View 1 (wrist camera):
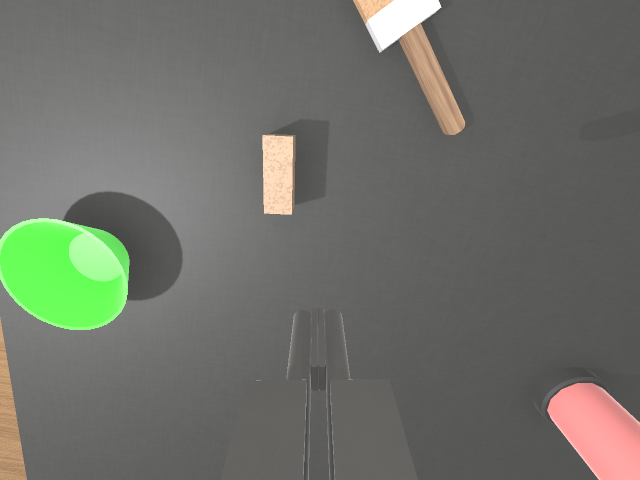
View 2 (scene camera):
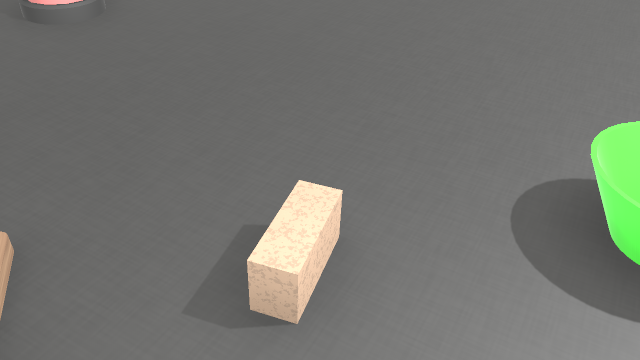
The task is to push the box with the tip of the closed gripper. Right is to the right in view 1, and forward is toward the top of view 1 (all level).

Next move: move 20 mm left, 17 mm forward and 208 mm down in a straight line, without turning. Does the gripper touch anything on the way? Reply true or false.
true
